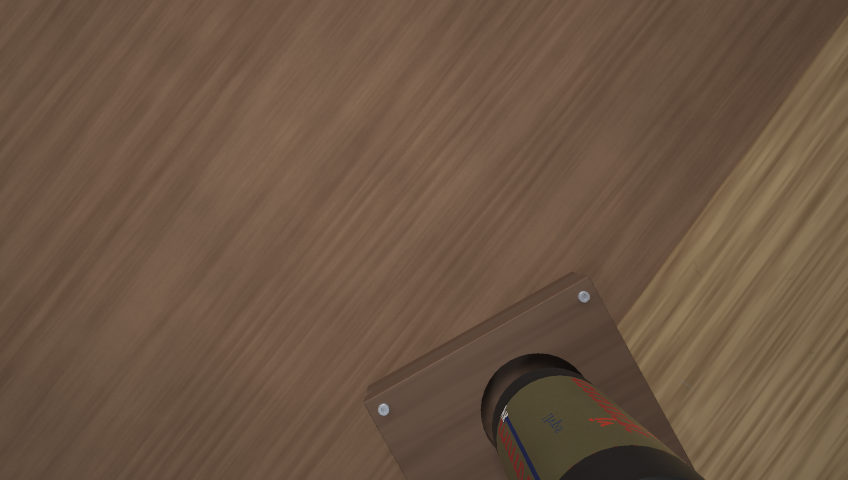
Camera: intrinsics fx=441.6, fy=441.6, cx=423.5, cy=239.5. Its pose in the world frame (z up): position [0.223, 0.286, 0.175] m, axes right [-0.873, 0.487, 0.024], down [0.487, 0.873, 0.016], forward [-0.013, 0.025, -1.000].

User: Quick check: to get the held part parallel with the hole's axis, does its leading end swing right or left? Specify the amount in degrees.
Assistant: 0 degrees
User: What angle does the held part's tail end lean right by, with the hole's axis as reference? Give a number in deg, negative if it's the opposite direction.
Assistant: 0
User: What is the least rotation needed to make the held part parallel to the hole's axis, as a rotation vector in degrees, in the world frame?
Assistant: [0, 0, 0]
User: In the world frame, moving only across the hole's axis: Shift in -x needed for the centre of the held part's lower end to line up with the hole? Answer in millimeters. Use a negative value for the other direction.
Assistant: -0.5
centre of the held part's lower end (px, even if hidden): (548, 423)
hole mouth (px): (537, 409)
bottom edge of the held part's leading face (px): (548, 475)
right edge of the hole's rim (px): (593, 409)
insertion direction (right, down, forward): [-0.02, -0.02, 1.00]
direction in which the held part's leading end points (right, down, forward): [-0.02, -0.02, 1.00]
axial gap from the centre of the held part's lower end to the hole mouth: 11.6 mm
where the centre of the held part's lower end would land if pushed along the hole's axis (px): (539, 409)
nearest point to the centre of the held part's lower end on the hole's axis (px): (547, 423)
